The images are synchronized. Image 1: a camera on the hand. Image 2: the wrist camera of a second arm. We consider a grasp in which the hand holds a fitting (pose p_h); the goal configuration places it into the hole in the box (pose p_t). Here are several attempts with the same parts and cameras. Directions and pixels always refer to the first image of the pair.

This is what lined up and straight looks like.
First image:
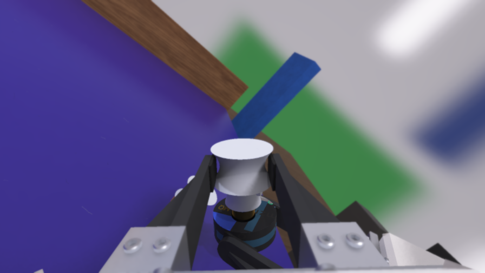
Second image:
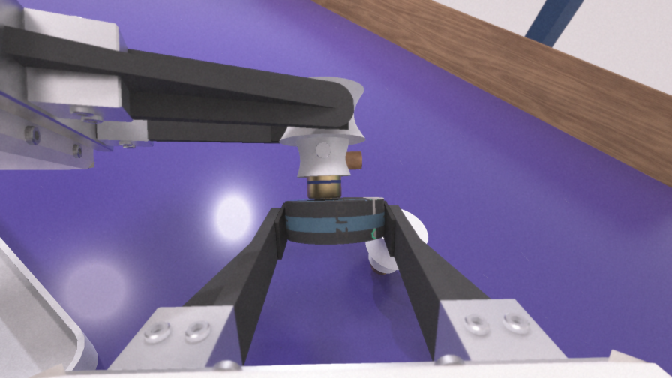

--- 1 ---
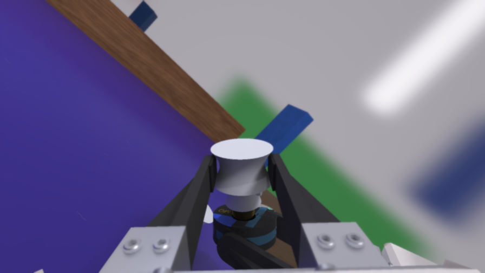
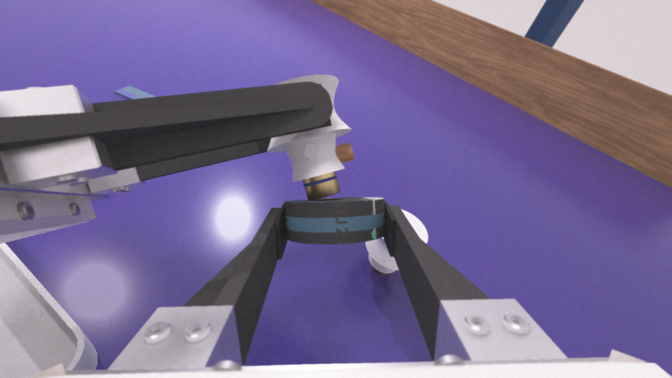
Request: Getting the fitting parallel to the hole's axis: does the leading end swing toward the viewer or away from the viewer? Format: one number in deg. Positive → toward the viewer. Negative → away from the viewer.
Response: 13
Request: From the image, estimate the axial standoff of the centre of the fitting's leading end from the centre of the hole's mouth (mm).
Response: 1.8 mm

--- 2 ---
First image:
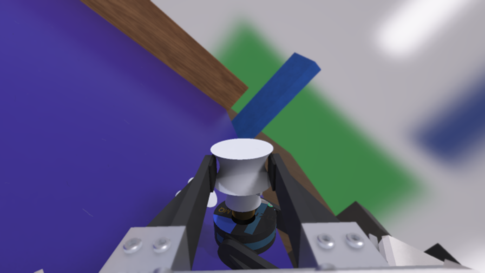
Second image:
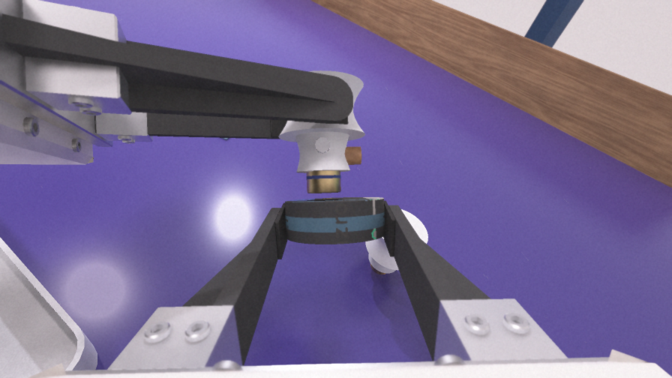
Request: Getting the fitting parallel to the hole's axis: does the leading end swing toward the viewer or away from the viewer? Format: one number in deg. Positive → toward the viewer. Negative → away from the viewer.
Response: 0
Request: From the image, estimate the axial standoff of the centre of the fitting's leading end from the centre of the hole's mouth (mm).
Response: 3.2 mm

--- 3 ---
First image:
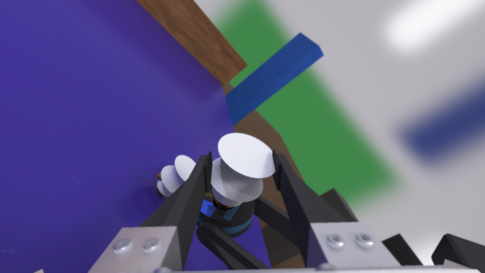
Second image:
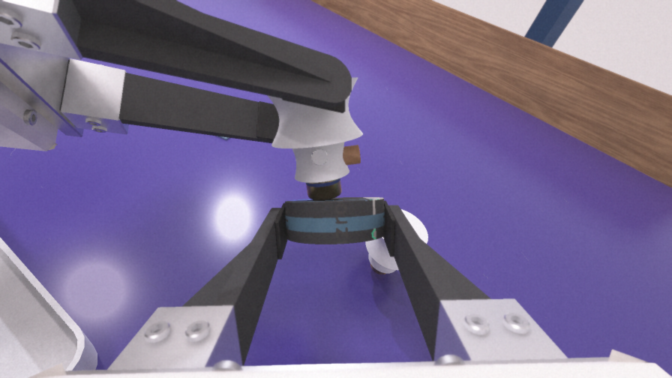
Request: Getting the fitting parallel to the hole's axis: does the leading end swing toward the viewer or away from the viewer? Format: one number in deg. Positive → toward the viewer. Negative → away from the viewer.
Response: 13
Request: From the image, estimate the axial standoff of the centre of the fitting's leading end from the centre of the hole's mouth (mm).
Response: 2.5 mm

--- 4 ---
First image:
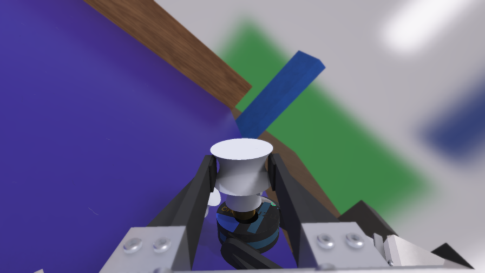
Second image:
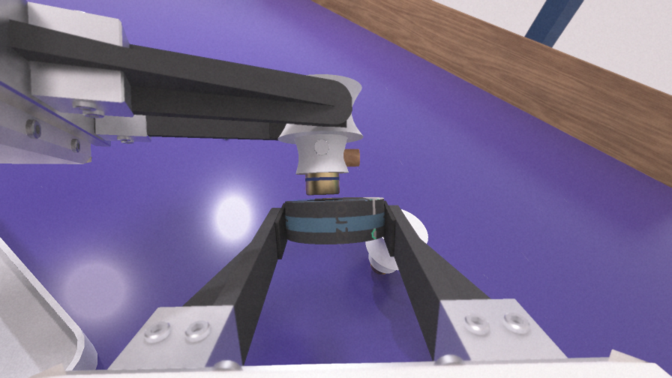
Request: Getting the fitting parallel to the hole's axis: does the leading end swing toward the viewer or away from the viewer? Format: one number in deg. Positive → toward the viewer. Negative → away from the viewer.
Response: 0
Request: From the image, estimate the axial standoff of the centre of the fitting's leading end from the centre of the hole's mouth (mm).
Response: 2.4 mm

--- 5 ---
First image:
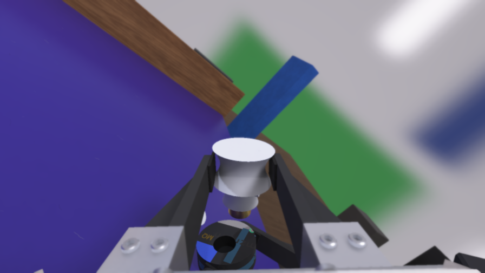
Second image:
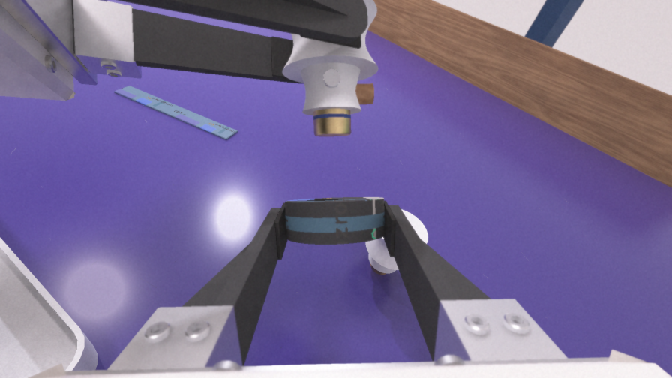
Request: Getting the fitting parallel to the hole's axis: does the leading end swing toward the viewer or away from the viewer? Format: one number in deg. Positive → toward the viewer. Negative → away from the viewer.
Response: 3
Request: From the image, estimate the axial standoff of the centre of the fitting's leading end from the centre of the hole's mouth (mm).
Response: 27.0 mm
